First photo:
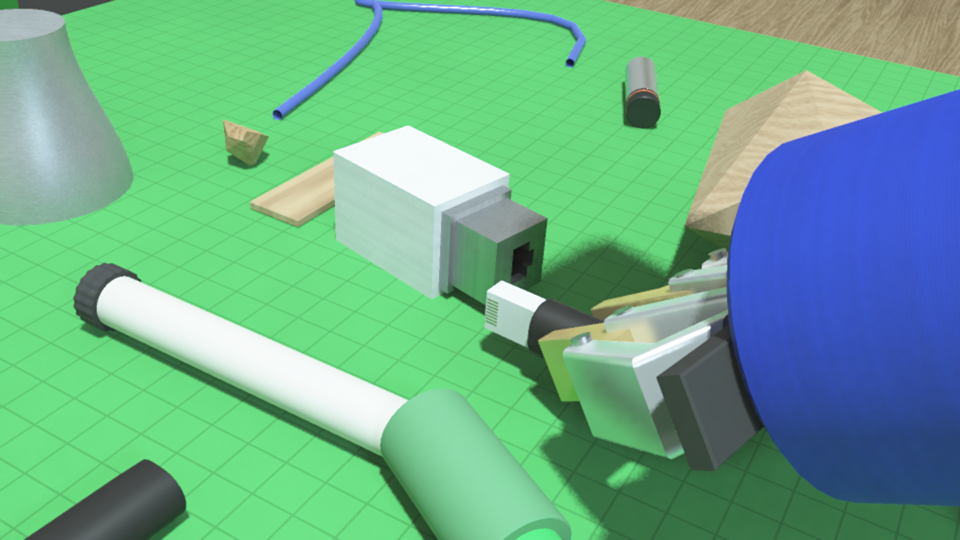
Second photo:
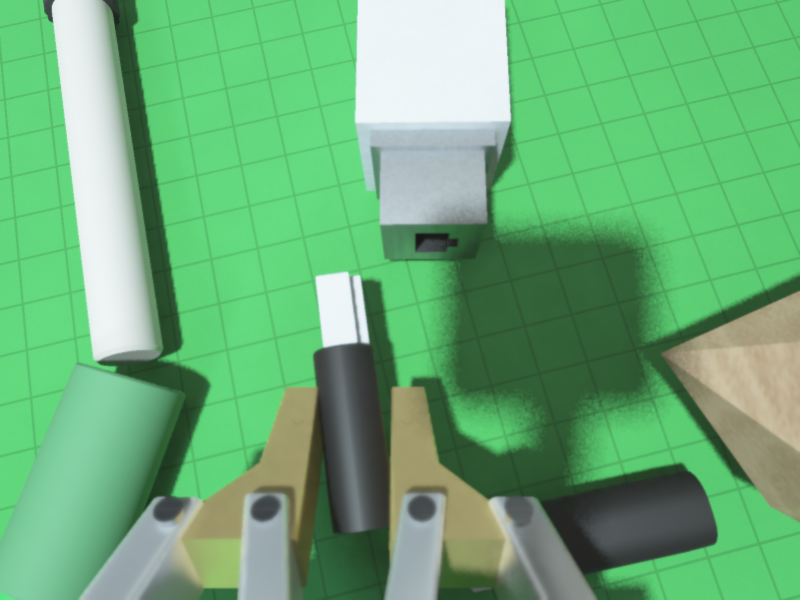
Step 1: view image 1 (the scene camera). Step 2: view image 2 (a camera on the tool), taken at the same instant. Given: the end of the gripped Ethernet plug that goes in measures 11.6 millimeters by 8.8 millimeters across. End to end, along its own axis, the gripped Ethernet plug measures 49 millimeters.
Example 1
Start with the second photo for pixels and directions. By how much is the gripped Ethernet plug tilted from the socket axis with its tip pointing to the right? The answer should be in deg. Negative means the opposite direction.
-8
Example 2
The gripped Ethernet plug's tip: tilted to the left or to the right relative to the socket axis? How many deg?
8° left
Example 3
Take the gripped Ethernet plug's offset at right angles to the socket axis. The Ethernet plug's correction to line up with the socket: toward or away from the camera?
Toward
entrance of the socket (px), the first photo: (520, 263)
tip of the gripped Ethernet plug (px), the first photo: (492, 303)
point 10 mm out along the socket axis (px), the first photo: (546, 277)
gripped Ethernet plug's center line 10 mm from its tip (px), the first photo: (523, 317)
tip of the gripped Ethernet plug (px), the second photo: (334, 281)
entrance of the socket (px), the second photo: (431, 243)
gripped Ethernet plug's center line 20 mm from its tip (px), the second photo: (346, 374)
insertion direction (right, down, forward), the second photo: [0.00, -0.97, 0.25]
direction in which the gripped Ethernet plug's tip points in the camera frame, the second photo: [-0.14, -0.95, 0.26]
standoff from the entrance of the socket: 0.9 cm
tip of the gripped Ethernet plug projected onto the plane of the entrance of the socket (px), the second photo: (335, 243)
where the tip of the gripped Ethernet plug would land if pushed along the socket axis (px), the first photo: (469, 290)
